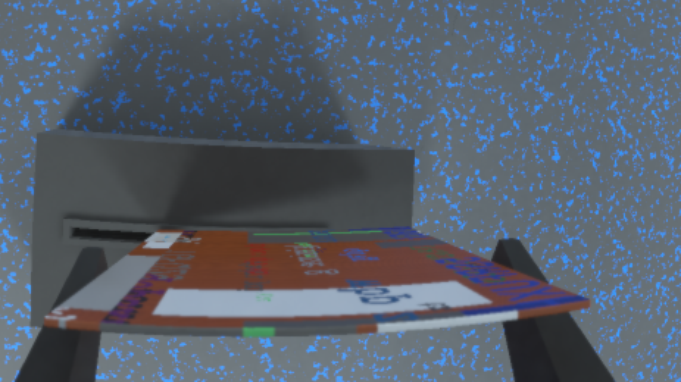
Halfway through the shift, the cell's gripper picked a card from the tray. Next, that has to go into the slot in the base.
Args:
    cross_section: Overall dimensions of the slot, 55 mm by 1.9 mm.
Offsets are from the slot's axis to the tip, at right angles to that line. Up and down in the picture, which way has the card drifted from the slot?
Up
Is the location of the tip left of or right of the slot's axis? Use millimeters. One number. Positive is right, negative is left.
+18
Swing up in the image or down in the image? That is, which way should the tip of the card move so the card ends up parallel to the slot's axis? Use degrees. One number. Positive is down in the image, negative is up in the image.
-3
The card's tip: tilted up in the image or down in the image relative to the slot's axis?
Down
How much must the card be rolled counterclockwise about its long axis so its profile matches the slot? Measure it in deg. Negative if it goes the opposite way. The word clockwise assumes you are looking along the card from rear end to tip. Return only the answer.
-2
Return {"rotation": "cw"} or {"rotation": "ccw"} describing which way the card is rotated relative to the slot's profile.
{"rotation": "ccw"}
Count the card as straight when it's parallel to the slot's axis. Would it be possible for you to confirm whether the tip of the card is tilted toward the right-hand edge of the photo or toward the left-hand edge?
It is tilted toward the right-hand edge.
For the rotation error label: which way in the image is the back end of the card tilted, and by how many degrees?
Left, 10°
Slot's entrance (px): [198, 239]
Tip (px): [284, 232]
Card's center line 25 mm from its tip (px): [291, 248]
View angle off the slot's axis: 12 deg
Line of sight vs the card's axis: 7 deg
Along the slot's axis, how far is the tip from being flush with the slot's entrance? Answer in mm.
Unclear from nearly end-on: roughly 0 to 17 mm. A side view would settle it.
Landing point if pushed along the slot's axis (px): [280, 229]
